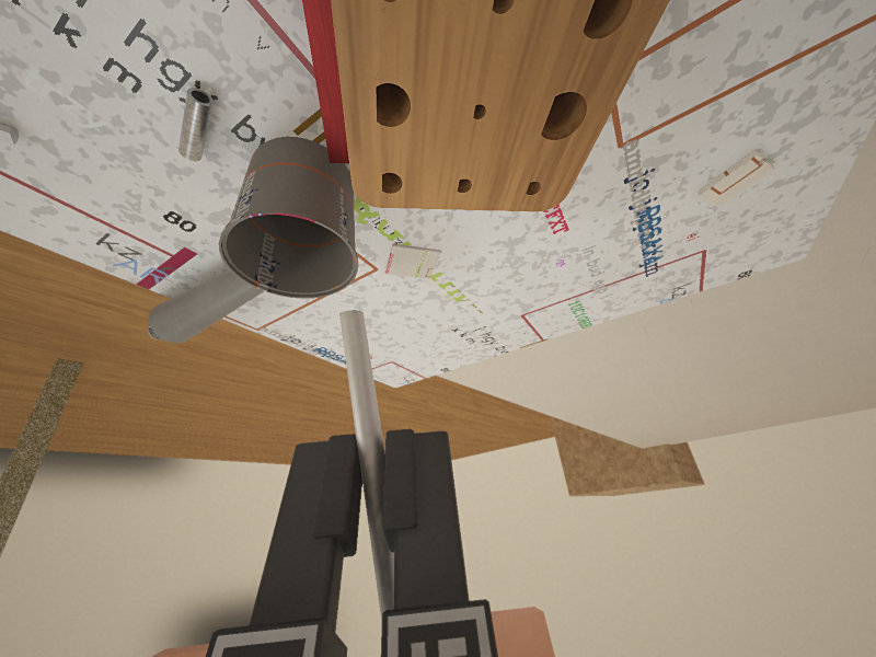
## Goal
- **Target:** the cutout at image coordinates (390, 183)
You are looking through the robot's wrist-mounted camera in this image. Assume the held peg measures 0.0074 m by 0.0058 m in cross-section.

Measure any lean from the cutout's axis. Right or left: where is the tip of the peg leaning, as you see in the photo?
left
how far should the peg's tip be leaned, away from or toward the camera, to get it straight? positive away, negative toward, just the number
+14°
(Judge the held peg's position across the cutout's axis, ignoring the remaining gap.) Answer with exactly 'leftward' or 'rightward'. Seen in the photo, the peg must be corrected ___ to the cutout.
rightward
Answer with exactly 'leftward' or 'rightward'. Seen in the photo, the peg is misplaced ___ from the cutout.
leftward
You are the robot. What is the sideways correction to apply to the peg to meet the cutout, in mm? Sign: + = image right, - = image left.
+11.9 mm
